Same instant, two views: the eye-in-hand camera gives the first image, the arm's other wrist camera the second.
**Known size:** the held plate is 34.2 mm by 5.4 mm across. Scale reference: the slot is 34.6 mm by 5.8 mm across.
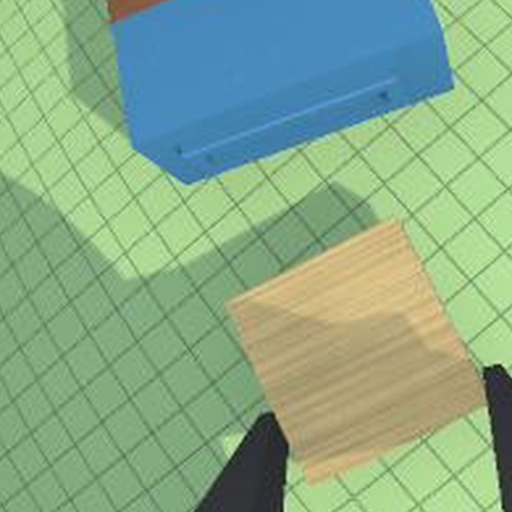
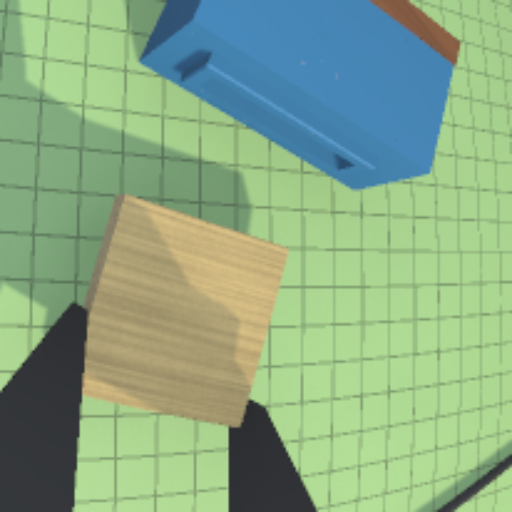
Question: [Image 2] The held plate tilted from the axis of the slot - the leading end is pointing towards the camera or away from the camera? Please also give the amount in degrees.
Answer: 8° towards

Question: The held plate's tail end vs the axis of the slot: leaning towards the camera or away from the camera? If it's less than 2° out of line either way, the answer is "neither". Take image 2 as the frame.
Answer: Away

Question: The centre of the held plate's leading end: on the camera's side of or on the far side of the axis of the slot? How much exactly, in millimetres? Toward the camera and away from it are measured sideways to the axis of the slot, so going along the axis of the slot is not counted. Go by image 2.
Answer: 3.1 mm to the far side

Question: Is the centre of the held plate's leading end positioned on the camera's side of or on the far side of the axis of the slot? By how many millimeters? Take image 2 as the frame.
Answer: 3.1 mm to the far side

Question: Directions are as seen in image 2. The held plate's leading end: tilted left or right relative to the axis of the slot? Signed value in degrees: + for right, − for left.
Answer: -5

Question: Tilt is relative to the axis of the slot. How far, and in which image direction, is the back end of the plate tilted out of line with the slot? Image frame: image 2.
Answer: 5° to the right

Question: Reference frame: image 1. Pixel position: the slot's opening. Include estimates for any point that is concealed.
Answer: [296, 130]

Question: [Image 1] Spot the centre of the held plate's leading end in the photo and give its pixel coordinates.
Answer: [311, 260]

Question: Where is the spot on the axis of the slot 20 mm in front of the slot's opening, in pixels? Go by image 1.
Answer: [326, 235]

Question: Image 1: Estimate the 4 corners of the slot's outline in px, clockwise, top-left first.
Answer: [202, 157], [385, 91], [390, 103], [214, 167]

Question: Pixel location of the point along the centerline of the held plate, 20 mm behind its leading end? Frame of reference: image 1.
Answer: [360, 363]

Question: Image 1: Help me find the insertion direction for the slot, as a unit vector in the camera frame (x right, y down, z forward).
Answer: [-0.29, -0.89, 0.36]

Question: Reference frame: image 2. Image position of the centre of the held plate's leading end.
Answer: [205, 222]

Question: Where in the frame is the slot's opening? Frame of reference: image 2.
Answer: [279, 126]

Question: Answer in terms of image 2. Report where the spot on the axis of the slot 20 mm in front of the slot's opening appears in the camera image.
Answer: [245, 221]

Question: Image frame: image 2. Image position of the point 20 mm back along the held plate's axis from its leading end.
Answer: [176, 327]

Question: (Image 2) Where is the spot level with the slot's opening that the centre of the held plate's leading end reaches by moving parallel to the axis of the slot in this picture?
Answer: [244, 121]

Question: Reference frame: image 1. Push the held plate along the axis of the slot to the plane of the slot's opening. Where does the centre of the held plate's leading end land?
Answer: [281, 150]

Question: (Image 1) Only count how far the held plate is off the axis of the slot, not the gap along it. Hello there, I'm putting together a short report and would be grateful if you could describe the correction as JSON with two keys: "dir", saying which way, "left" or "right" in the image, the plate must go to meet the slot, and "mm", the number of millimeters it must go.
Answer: {"dir": "right", "mm": 3.7}

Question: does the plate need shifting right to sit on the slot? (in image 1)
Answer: yes
